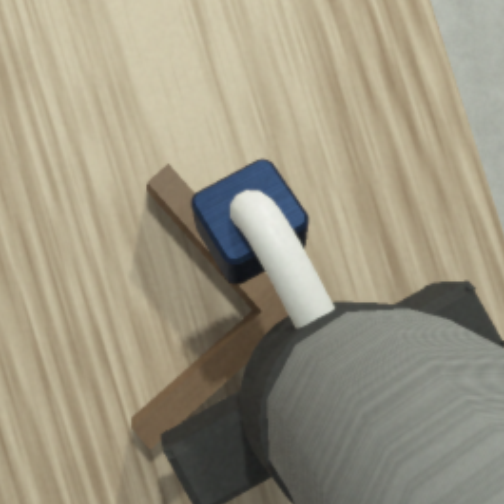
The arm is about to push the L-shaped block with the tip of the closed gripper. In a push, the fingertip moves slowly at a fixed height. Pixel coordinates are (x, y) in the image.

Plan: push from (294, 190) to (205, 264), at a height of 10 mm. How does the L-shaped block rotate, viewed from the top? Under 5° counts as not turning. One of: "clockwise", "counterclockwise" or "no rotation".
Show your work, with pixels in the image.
In the image, it goes mostly left.
The center of mass is at (212, 308).
The push's line passes above the center of mass.
Pushing left, above the center of mass, turns it counterclockwise.
Answer: counterclockwise
